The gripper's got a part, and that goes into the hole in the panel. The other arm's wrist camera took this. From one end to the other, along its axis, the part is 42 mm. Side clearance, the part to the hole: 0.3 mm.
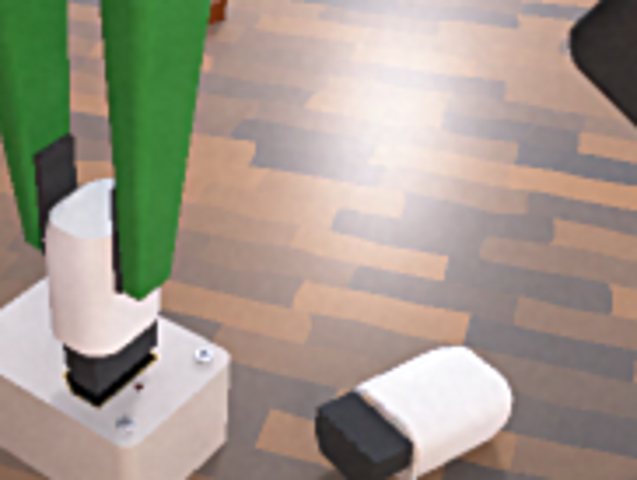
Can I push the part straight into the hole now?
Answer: Yes. It's lined up and straight, so slide it straight in.
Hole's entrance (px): [107, 369]
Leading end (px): [106, 358]
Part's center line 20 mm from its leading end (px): [104, 291]
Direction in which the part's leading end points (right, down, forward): [0.04, 0.75, 0.66]
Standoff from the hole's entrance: 3 mm
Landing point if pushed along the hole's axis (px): [107, 368]
